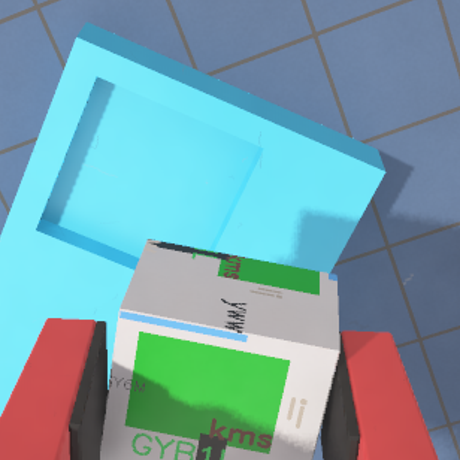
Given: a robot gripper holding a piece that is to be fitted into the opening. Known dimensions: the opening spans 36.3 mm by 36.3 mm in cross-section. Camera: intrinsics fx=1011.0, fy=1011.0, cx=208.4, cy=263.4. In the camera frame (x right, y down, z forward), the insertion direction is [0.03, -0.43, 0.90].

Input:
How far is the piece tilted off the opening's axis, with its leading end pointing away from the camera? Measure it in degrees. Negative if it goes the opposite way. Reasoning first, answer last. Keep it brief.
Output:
Leading end at (226, 339)
20 mm back along its center line: (214, 403)
If it were straight, that would be at (223, 406)
The difference has a component of 2.2 px nearer to the camera
At about 5.69 px/mm, that's 2.2 / 5.69 = 0.4 mm
Its back end leans asin(0.4 / 20) = 1° that way, so its leading end points further from the camera
So: 1

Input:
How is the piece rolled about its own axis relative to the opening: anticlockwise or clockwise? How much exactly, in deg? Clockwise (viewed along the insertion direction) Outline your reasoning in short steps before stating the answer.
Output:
Across its leading end, its midline runs from (135, 321) to (317, 356)
Matched to the opening, that would run from (141, 302) to (309, 376)
So it's rolled about 14° anticlockwise
So: Anticlockwise, 14°

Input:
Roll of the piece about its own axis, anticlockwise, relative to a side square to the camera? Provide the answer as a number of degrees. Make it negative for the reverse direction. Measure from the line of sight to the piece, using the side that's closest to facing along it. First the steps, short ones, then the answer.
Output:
Across its leading end, its midline runs from (135, 321) to (317, 356)
Square to the camera, that would run from (135, 323) to (317, 355)
So it's rolled about 1° clockwise
So: -1

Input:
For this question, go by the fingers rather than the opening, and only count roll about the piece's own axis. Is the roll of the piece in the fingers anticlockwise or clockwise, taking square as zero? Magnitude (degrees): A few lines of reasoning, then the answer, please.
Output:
Across its leading end, its midline runs from (135, 321) to (317, 356)
Square in the fingers, that would run from (134, 332) to (318, 346)
So it's rolled about 7° clockwise
So: Clockwise, 7°

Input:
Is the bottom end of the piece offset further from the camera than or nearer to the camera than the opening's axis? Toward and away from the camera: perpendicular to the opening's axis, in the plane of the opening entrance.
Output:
Further

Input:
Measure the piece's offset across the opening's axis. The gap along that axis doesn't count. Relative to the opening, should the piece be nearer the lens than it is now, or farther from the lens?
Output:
Nearer

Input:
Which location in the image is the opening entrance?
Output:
(147, 190)

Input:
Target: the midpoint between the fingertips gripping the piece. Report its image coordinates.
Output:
(216, 380)

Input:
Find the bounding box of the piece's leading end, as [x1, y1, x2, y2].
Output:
[123, 238, 337, 433]

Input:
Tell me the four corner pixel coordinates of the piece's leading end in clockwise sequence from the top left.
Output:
(147, 238), (337, 274), (298, 433), (123, 399)

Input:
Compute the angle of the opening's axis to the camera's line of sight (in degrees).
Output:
22°

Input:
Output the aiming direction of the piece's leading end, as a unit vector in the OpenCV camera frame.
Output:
[0.10, -0.40, 0.91]

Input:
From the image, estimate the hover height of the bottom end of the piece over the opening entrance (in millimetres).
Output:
48.4 mm

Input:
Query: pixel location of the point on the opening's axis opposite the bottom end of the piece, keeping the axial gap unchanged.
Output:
(121, 298)

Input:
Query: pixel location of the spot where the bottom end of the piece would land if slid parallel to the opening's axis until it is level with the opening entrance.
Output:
(229, 224)
